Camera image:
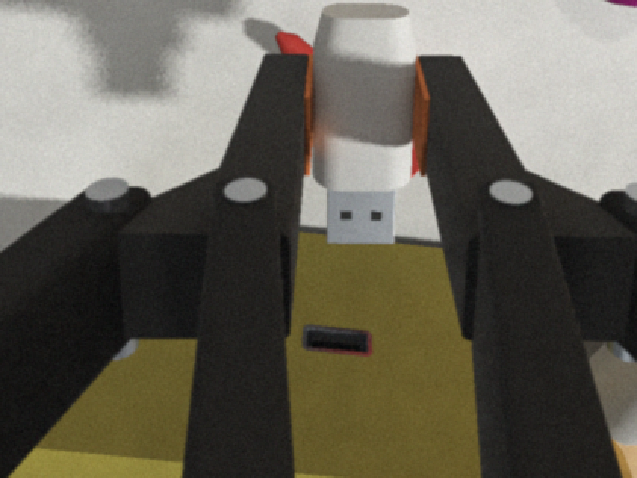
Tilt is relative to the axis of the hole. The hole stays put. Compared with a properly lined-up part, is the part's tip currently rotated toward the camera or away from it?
The tip is rotated 2° toward the camera.
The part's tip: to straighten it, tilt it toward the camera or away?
Away, by 2°.
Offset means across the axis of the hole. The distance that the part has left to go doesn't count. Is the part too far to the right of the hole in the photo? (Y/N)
Y
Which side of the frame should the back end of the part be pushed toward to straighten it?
Right
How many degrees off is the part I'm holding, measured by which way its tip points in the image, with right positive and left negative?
7°
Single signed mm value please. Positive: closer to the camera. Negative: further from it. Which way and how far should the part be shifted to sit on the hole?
-7.0
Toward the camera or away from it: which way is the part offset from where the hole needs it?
Toward
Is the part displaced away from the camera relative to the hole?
No
